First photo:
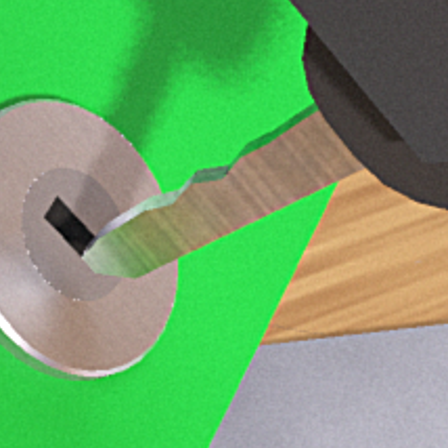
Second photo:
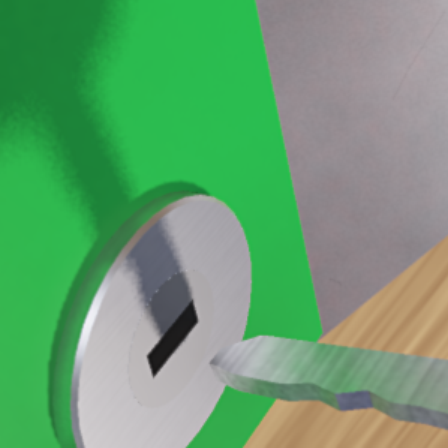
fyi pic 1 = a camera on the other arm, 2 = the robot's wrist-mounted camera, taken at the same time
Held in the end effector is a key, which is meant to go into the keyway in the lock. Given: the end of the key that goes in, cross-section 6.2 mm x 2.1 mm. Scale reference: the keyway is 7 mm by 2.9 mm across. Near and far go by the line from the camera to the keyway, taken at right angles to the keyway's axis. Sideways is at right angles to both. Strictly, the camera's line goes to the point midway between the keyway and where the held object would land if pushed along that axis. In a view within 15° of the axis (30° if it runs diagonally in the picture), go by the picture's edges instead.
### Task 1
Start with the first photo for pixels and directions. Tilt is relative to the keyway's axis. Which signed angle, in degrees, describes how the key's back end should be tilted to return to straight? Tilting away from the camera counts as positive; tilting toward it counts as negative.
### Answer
-8.3°
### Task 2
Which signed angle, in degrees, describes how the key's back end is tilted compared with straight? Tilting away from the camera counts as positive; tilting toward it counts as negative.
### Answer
+8.3°
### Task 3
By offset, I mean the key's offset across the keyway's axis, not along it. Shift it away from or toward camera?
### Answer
Away
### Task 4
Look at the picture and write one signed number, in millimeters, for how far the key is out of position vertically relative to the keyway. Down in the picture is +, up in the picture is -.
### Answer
+2.5 mm
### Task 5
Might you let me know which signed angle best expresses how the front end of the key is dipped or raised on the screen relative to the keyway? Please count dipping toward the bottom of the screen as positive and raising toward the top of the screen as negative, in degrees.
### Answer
+4.2°
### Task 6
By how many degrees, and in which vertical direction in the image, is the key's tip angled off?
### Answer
4.2° down
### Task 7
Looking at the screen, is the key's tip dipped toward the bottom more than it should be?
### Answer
Yes
